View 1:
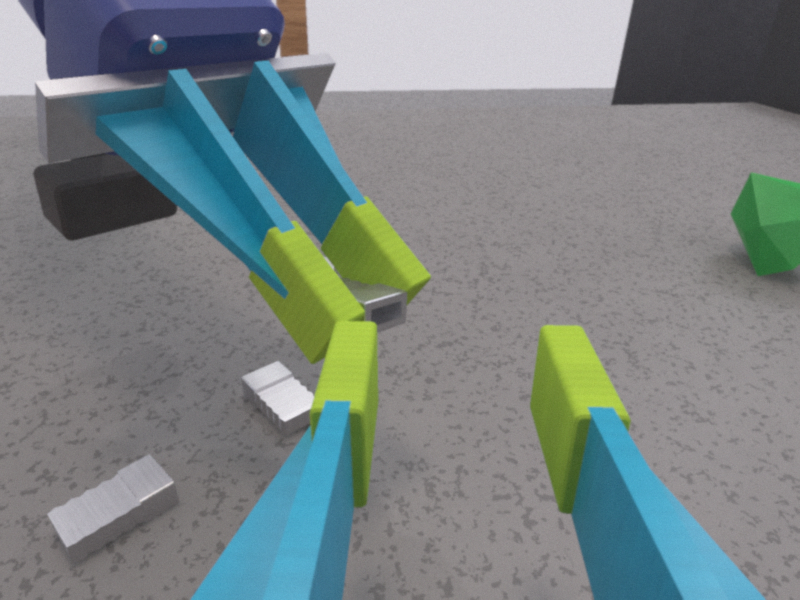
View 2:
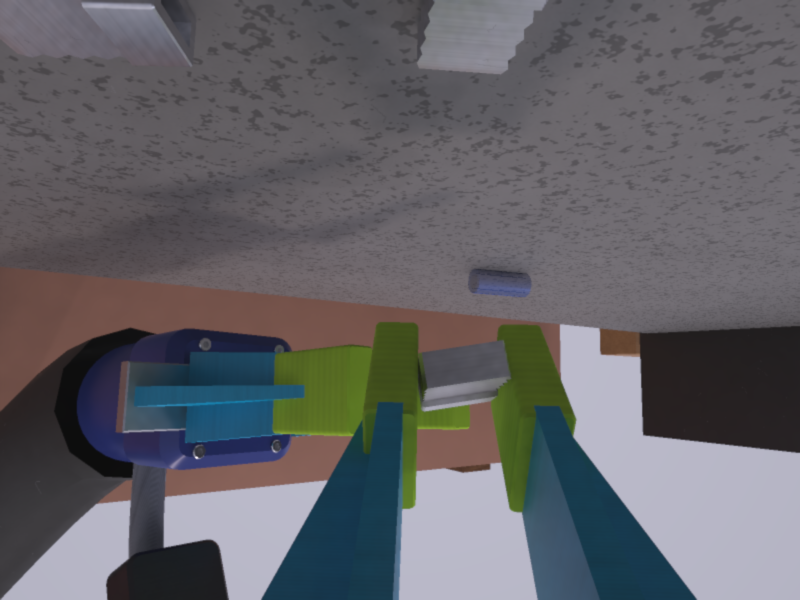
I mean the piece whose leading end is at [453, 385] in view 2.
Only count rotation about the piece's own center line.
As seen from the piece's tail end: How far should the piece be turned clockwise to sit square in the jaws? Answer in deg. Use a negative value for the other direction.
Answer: 10
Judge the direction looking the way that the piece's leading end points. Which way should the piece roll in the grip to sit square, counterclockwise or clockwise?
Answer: Clockwise
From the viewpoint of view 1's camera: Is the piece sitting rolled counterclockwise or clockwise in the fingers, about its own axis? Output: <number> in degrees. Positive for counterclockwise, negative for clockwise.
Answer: -10
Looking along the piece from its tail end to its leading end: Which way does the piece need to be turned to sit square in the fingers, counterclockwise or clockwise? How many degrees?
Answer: Clockwise, 10°
